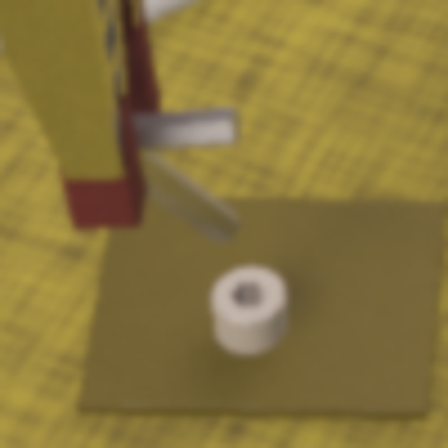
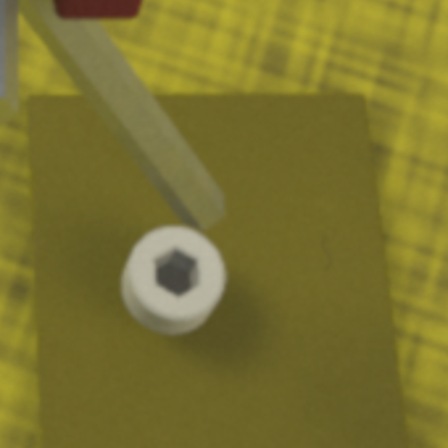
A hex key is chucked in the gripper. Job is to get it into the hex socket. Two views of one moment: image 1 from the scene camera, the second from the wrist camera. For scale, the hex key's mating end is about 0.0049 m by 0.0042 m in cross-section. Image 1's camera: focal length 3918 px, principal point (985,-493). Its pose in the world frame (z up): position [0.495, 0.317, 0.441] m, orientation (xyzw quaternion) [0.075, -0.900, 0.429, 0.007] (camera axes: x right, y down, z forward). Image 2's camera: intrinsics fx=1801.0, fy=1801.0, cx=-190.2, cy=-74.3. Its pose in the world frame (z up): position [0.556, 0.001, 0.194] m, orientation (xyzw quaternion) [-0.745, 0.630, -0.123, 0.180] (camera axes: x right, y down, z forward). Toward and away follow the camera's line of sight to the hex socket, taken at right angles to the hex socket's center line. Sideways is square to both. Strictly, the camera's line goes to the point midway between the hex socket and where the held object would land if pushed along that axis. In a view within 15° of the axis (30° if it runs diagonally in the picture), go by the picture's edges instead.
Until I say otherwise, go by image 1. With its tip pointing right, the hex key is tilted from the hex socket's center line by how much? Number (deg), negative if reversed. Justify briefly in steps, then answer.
Tip at (224,226)
30 mm back along its center line: (152,174)
If it were straight, that would be at (214,76)
The difference has a component of 67.5 px left
At about 7.88 px/mm, that's 67.5 / 7.88 = 8.6 mm
Its back end leans asin(8.6 / 30) = 17° that way, so its tip points right
Final answer: 17
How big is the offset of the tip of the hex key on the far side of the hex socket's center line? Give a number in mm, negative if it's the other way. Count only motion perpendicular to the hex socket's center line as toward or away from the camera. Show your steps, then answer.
Image 1: tip at (224,226), hex socket at (249,293)
Image 2: tip at (204,210), hex socket at (177,271)
Let g be the gap along the axis, d the offset away from image 1's camera, and s the offset to the right in image 1
s ≈ -2.7 mm
In image 1 it looks 9.2 mm out along the axis: 0.64 g + 0.77 d = 9.2
In image 2 it looks -0.7 mm across the axis (right is positive): 0.75 d + 0.66 s = -0.7
Solving: g = 12.6 mm, d = 1.4 mm
Final answer: 1.4
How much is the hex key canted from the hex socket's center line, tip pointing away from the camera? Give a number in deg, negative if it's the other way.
25
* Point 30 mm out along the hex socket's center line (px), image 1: (239,148)
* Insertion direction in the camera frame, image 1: [-0.08, 0.77, 0.63]
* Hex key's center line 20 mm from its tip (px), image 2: (128,109)
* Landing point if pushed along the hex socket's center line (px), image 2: (185,244)
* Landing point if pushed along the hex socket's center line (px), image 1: (228,287)
